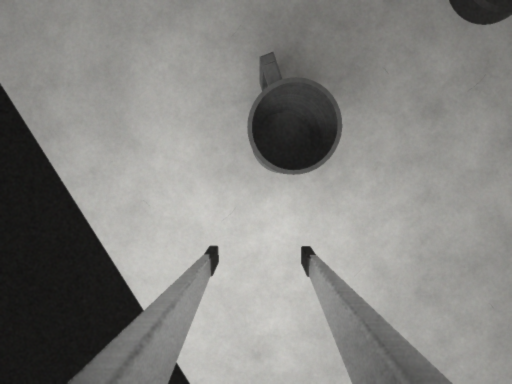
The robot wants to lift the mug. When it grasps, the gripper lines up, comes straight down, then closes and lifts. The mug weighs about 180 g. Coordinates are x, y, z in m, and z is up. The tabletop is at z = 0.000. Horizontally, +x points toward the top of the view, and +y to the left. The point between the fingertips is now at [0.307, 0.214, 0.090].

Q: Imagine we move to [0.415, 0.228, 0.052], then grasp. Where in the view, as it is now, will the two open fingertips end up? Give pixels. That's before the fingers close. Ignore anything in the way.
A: [209, 123] and [279, 123]

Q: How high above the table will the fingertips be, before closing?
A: 0.052 m

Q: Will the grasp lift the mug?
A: Yes.

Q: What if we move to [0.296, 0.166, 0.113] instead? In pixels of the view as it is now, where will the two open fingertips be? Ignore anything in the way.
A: [282, 285] and [379, 286]

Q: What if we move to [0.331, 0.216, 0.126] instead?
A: [201, 242] and [310, 242]

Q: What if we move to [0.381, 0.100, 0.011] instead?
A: [332, 163] and [389, 162]

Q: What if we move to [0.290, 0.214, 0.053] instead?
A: [226, 255] and [292, 255]
